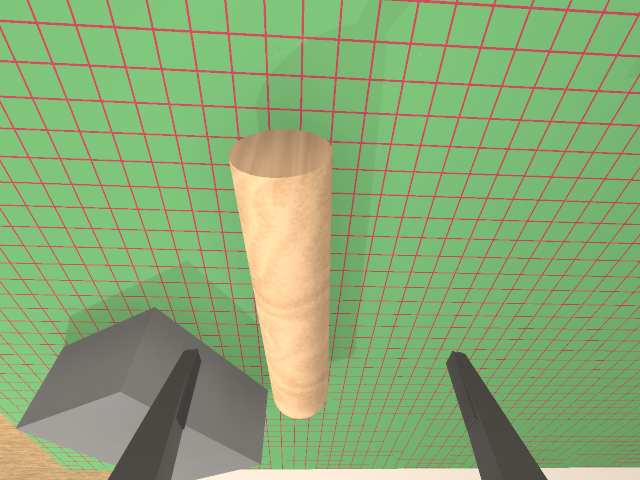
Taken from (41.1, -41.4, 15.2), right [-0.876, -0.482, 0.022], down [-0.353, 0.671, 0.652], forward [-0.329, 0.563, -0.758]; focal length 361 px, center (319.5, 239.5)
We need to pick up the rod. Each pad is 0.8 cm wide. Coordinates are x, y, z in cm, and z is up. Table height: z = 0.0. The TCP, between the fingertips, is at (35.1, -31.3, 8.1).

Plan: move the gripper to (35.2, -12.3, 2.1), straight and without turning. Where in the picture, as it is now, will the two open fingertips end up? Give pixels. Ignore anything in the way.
(144, 405) and (261, 405)

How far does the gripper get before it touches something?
About 10.3 cm

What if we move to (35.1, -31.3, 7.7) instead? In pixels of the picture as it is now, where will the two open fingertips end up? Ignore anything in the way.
(202, 344) and (444, 347)

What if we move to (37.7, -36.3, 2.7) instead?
(204, 139) and (444, 149)

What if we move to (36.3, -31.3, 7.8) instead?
(167, 337) and (420, 340)
